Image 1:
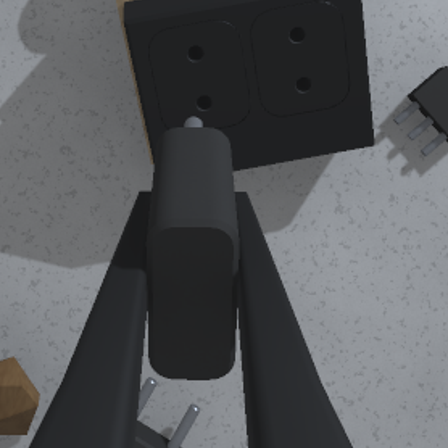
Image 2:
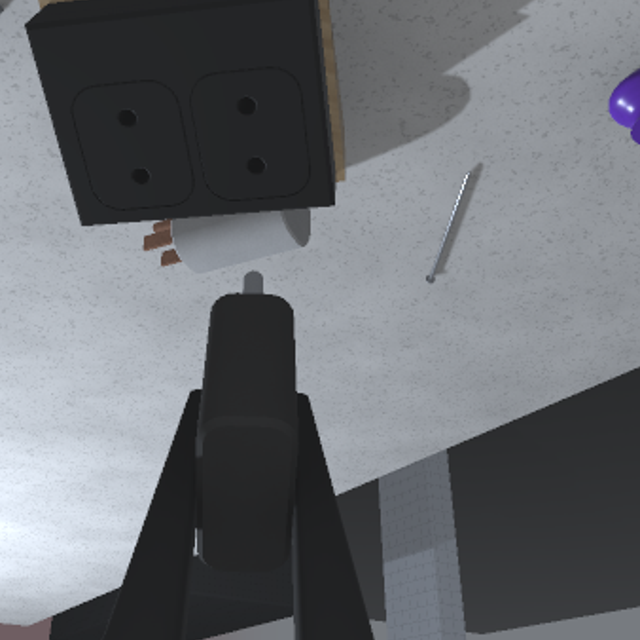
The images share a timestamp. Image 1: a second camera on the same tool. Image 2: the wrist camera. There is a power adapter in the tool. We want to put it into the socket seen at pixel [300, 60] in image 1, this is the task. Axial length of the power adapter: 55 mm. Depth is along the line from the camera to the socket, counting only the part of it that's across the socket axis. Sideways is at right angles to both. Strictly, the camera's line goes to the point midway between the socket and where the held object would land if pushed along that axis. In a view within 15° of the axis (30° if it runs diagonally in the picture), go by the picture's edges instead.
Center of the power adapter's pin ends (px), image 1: [193, 157]
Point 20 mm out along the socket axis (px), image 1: [313, 82]
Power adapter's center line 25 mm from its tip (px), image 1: [192, 213]
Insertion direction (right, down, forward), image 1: [-0.06, -0.36, 0.93]
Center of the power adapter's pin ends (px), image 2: [252, 314]
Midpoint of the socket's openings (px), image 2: [134, 148]
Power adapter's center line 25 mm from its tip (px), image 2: [249, 386]
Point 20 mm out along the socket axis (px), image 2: [118, 177]
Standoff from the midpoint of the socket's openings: 75.5 mm
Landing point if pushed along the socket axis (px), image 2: [276, 167]
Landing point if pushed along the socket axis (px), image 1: [177, 54]

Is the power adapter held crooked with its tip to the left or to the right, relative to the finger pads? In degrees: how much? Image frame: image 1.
0 deg

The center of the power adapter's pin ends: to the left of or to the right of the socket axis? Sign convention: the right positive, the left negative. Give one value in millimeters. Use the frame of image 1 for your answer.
-39.3

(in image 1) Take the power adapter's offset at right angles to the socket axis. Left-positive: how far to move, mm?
-39.3 mm

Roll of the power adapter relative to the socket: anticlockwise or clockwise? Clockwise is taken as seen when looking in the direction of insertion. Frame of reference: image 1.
Clockwise

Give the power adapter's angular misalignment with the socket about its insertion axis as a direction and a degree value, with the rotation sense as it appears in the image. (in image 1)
clockwise 10 deg

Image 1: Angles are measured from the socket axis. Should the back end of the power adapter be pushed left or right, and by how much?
Right, 4°

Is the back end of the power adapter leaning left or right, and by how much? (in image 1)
Left, 4°

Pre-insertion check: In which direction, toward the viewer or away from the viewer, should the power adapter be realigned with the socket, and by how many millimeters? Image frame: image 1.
Away from the viewer, 18.1 mm

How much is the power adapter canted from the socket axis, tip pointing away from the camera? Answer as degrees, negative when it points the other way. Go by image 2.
2

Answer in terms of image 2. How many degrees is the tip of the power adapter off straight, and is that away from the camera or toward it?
2°, away from the camera
